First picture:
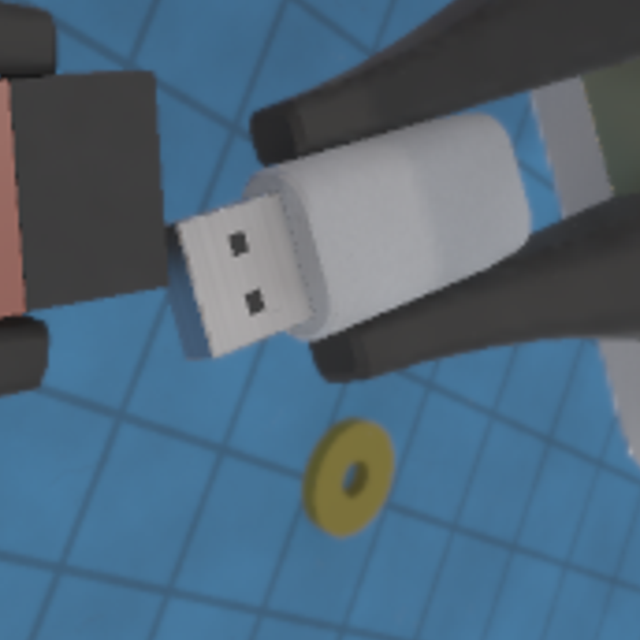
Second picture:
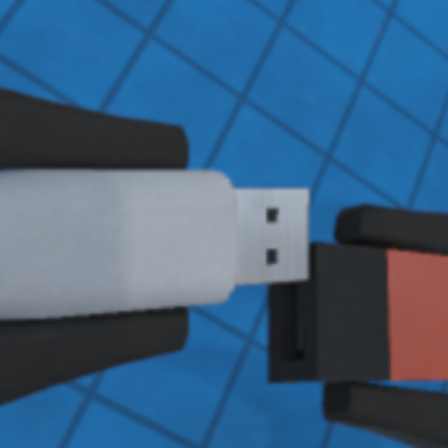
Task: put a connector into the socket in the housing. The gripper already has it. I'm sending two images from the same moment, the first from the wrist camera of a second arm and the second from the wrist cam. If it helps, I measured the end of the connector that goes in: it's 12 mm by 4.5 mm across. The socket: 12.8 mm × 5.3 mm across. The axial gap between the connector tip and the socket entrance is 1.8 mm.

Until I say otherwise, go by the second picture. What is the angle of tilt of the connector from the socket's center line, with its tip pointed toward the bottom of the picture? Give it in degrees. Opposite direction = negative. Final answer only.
-7.4
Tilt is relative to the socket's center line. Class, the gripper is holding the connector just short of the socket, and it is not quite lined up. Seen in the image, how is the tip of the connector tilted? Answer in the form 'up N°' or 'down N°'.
up 7.4°
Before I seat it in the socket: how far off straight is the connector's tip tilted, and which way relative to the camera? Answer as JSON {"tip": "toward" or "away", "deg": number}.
{"tip": "toward", "deg": 4.9}
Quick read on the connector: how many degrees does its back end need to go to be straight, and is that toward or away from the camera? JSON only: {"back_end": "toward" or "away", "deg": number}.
{"back_end": "toward", "deg": 4.9}
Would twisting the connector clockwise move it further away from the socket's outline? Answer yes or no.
Yes
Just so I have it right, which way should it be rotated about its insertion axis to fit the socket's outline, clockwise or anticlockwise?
Anticlockwise
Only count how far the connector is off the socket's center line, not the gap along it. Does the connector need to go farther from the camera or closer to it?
Farther from the camera, by 2.5 mm.
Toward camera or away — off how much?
2.5 mm toward the camera.
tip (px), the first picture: [180, 293]
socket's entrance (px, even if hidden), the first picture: [130, 176]
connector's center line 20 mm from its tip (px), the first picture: [345, 234]
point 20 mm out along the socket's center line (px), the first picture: [314, 153]
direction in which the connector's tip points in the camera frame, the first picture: [-0.72, 0.21, -0.66]
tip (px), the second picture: [300, 233]
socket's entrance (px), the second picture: [291, 313]
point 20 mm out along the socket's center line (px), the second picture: [159, 306]
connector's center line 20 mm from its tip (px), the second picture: [158, 239]
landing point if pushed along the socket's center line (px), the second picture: [310, 234]
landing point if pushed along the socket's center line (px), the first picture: [162, 296]
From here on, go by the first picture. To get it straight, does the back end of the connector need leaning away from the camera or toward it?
Toward the camera
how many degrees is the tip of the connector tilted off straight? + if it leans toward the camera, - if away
+4.8°
